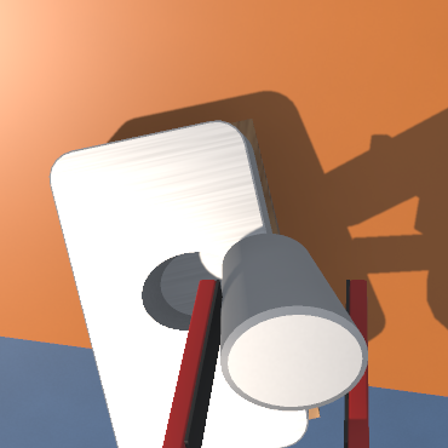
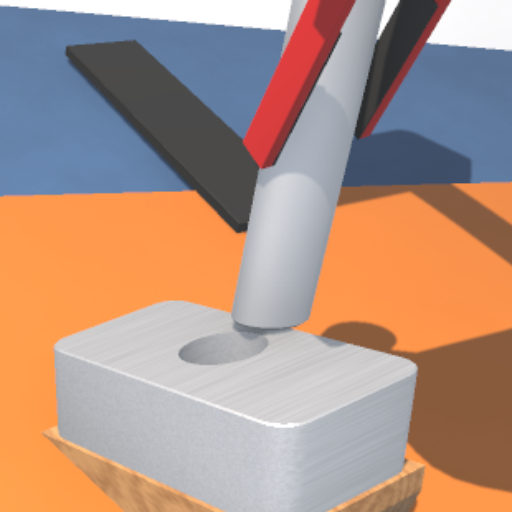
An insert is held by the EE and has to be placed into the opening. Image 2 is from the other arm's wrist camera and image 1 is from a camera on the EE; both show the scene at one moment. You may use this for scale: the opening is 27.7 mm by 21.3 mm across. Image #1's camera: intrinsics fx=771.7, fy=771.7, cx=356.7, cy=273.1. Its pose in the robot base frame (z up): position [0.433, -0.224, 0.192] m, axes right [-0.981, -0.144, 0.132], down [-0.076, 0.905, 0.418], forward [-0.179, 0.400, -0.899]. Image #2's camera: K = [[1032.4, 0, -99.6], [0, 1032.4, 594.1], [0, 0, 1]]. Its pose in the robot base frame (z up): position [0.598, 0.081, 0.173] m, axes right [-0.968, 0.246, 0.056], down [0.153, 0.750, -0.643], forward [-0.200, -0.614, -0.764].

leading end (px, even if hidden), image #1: (267, 265)
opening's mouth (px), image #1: (192, 291)
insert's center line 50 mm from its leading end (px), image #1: (280, 307)
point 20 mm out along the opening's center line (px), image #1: (180, 300)
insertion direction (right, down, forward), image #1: [-0.06, -0.09, 0.99]
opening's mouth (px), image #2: (223, 347)
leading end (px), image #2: (269, 319)
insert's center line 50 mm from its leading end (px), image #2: (308, 137)
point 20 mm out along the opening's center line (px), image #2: (226, 277)
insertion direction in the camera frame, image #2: [0.13, 0.83, 0.54]
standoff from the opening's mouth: 1.5 mm
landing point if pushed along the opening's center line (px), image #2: (269, 324)
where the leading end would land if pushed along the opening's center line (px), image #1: (267, 265)

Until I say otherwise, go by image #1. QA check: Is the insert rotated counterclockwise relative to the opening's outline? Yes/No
No

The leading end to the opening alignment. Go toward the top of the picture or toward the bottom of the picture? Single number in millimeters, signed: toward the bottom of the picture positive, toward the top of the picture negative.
7.2

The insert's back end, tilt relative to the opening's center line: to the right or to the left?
right

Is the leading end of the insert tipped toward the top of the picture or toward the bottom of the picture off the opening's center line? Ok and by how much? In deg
up, 5.6 deg

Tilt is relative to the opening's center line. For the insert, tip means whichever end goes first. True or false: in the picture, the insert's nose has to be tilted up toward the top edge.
False

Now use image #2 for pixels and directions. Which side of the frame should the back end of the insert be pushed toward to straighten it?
Left

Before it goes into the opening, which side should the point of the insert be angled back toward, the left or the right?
It should be angled back toward the right.
